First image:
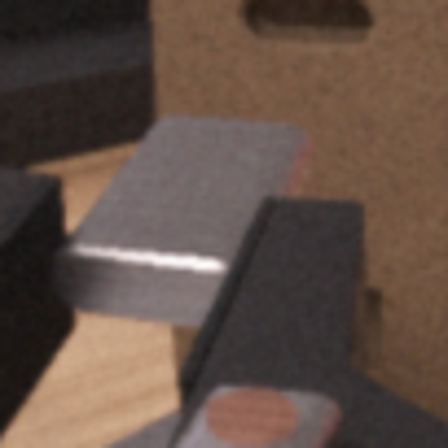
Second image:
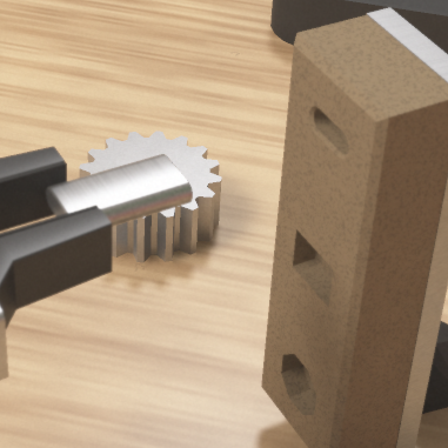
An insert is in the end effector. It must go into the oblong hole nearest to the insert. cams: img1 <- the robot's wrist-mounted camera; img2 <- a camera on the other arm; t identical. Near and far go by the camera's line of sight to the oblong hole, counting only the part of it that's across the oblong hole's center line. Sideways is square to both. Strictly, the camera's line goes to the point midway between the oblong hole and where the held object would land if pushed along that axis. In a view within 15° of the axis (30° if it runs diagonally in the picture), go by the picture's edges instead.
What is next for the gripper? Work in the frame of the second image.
It's lined up and straight, so guide it straight in.
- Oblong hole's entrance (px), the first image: (306, 21)
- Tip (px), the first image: (232, 147)
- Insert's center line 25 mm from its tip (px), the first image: (161, 268)
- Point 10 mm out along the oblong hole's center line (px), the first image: (292, 46)
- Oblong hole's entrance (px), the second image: (328, 132)
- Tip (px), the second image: (177, 177)
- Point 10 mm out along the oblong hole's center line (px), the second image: (293, 143)
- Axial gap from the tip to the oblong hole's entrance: 4.1 cm
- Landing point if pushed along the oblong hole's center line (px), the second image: (328, 132)
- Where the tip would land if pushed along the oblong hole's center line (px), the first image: (306, 21)
